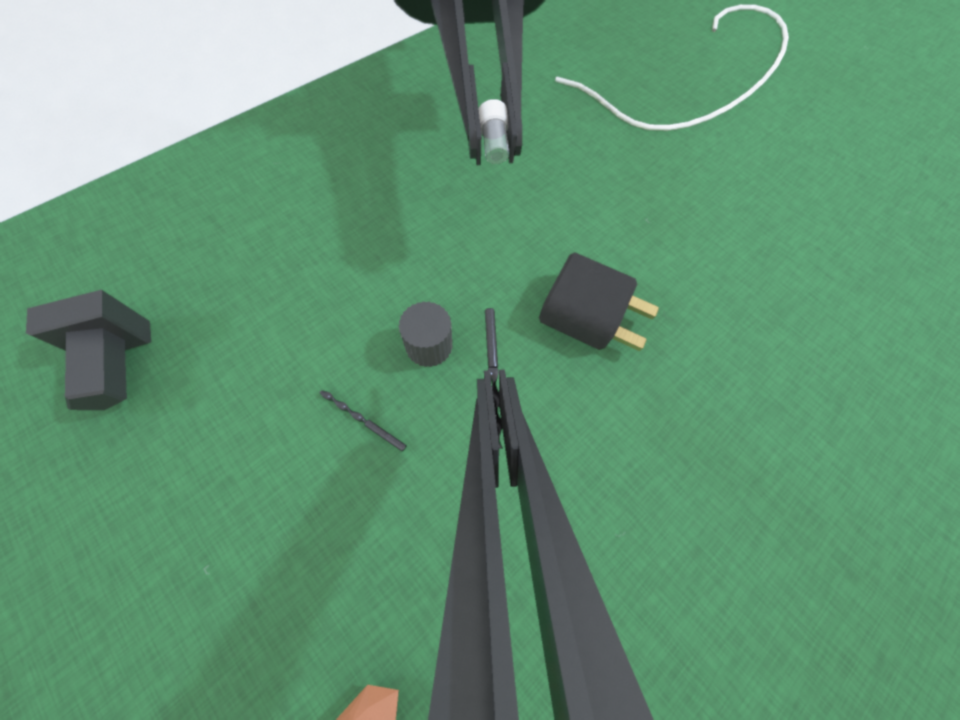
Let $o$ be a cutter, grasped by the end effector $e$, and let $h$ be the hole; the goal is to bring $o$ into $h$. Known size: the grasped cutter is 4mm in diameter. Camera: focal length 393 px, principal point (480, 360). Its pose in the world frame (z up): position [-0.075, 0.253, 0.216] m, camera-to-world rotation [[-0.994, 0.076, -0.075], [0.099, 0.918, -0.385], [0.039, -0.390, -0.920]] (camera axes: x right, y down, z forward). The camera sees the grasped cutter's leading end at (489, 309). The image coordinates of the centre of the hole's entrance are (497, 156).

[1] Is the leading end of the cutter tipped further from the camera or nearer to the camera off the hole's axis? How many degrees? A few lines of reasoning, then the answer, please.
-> If it were straight, the cutter would be seen about 69° from end-on
It's seen about 66° from end-on
Its back end leans 69 - 66 = 3° nearer to the camera, so its leading end points further from the camera
Answer: 3 deg further

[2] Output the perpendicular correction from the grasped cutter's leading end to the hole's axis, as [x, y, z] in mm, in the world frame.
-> [-10.2, 0.2, 1.0]

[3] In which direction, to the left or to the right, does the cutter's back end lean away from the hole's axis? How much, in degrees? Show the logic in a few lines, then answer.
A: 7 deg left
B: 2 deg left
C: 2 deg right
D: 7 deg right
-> Leading end at (489, 309)
30 mm back along its center line: (494, 383)
If it were straight, that would be at (497, 384)
The difference has a component of 3.0 px to the left
At about 2.69 px/mm, that's 3.0 / 2.69 = 1.1 mm
Its back end leans asin(1.1 / 30) = 2° that way, so its leading end points to the right
Answer: B

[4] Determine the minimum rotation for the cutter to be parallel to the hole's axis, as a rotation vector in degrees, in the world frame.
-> [-3, 0, 3]

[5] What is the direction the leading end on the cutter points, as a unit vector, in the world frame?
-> [-0.04, -0.99, 0.10]

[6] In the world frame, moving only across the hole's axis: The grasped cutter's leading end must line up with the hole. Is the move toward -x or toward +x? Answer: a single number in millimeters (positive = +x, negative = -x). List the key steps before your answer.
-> Move to the right ≈ 10.3 mm, along [-0.99, 0.02, 0.15]
Move further from the camera ≈ 0.5 mm, along [-0.15, -0.15, -0.98]
x: 10.3 × -0.99 + 0.5 × -0.15 = -10.3 mm
Answer: -10.3

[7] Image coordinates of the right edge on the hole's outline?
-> (503, 155)

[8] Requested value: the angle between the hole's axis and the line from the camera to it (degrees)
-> 49

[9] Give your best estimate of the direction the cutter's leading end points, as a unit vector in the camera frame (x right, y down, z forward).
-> [-0.05, -0.96, 0.29]

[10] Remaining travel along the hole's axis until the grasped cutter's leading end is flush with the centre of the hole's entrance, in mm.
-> 69.9 mm

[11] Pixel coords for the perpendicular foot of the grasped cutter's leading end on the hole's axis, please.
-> (515, 306)

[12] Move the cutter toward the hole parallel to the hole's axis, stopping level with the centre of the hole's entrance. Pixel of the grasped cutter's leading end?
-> (473, 159)
